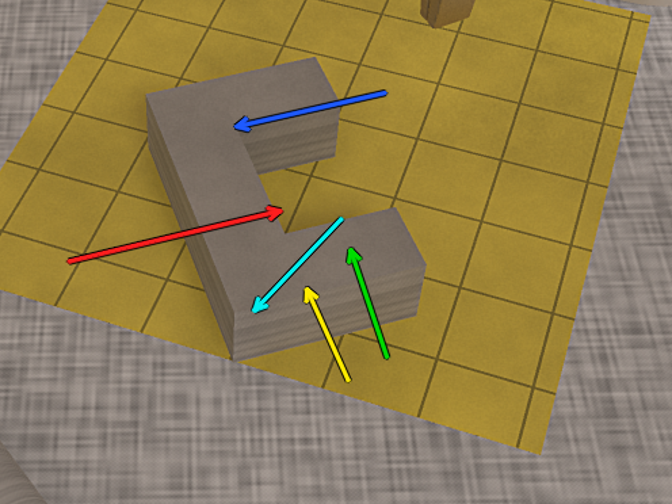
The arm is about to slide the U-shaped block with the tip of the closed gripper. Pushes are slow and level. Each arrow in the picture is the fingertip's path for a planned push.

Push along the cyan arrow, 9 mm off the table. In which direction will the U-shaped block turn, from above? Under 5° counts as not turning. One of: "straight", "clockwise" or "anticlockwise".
clockwise
